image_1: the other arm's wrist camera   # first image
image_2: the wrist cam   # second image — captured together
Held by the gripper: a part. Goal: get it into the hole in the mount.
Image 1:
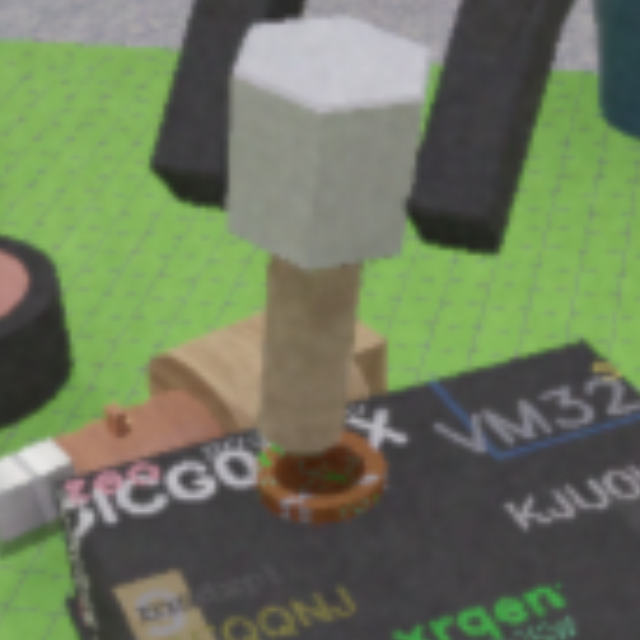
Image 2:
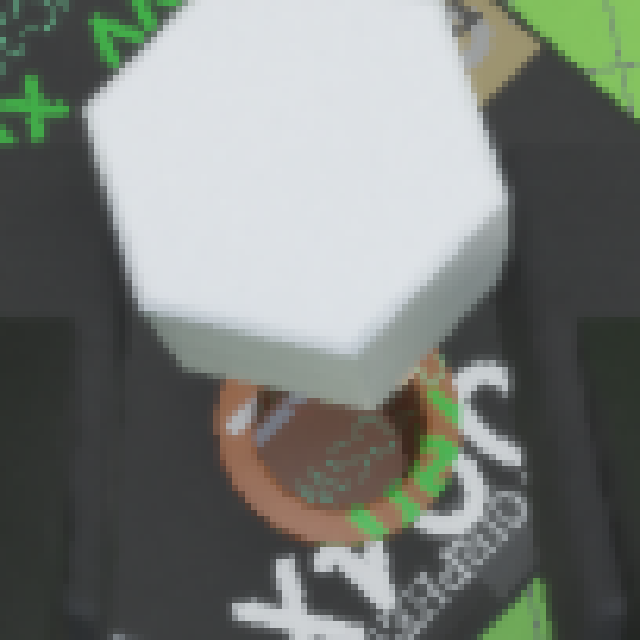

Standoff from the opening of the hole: 8.2 mm
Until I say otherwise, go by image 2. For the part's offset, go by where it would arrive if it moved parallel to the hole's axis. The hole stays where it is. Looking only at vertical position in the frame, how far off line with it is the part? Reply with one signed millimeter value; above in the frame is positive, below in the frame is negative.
+4.9 mm
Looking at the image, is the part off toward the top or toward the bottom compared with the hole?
It's off toward the top of the image.
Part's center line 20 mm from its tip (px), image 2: (329, 265)
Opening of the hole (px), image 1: (319, 466)
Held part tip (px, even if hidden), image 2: (351, 330)
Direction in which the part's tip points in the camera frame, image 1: [-0.07, 0.66, 0.74]
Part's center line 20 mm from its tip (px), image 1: (313, 290)
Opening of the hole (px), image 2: (339, 421)
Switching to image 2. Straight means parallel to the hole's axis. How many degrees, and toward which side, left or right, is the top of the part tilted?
6.9 degrees, left
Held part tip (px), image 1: (299, 434)
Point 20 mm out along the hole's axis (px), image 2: (356, 371)
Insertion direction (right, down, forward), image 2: [0.00, 0.26, 0.97]
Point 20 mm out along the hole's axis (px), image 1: (315, 329)
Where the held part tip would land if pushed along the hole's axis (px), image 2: (344, 352)
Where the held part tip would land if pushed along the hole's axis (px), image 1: (301, 487)
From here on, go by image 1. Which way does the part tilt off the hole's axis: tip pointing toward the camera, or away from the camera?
Away
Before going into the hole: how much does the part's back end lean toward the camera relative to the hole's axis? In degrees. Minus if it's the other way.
3.1
